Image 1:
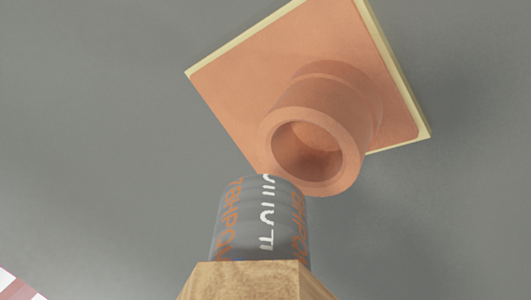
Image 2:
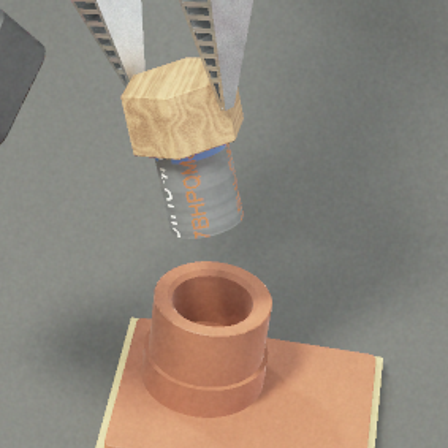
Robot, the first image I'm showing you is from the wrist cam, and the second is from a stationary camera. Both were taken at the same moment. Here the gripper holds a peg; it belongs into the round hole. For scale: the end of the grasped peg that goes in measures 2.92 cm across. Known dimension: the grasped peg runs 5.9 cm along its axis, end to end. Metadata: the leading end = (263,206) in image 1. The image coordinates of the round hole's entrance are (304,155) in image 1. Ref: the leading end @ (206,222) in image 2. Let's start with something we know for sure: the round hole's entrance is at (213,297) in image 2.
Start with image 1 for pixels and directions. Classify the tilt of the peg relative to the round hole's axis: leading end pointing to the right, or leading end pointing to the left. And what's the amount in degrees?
20° left

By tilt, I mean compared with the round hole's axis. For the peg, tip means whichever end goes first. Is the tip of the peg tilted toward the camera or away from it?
away

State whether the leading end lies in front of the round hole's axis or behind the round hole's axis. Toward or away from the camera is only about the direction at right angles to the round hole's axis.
in front

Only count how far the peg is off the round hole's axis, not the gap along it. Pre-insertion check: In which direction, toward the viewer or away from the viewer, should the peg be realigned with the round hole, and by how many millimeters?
Away from the viewer, 10.0 mm
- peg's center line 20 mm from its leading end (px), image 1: (259,256)
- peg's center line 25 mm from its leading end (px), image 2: (194,162)
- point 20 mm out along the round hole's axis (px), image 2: (218,259)
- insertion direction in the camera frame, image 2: [-0.03, 0.70, 0.71]
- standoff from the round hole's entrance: 43.5 mm
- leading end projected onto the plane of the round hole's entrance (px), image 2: (195,308)
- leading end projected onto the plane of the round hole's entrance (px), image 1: (305,136)

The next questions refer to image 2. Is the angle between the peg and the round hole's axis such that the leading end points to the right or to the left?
right

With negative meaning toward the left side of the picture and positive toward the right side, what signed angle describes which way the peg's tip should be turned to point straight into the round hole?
-18°
